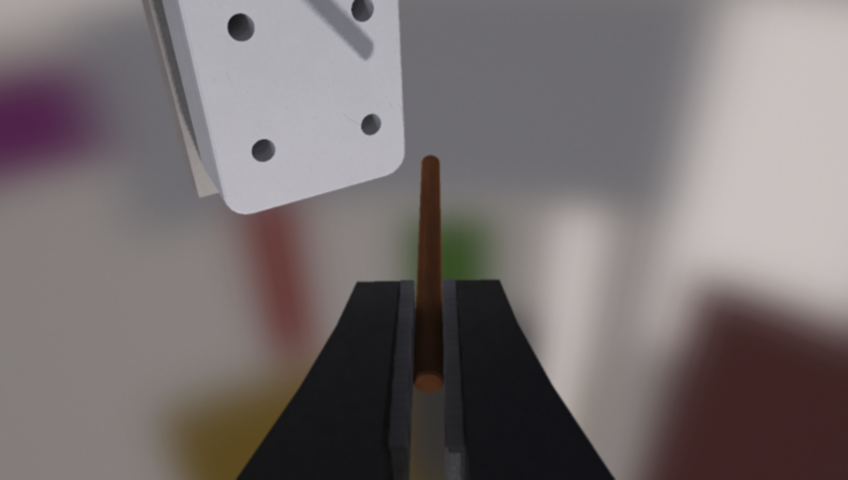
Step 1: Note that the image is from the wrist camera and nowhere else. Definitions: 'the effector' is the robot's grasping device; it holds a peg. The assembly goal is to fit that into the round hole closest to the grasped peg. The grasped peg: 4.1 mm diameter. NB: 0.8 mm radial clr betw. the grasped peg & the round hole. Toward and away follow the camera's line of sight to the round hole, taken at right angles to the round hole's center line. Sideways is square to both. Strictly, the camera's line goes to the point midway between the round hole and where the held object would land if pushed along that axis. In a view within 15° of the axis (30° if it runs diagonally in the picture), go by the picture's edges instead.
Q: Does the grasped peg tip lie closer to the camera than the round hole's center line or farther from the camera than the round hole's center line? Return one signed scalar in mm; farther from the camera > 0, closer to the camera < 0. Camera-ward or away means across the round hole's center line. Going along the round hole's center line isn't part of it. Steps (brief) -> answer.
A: Tip at (430, 162), round hole at (371, 124)
Gap along the axis ≈ 24.2 mm
Pushed straight in, it lands at (380, 126)
Its miss has a component of 8.5 px farther from the camera
Scale that way ≈ 3.43 px/mm
Offset = 8.5 / 3.43 = 2.5 mm
So: +2.5
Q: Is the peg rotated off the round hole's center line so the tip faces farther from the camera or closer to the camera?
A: Farther
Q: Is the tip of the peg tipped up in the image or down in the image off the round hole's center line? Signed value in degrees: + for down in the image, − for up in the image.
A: -21
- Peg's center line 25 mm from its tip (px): (430, 221)
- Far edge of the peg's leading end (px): (436, 169)
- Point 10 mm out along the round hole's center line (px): (390, 138)
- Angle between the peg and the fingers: 0 deg
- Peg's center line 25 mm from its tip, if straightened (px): (498, 212)
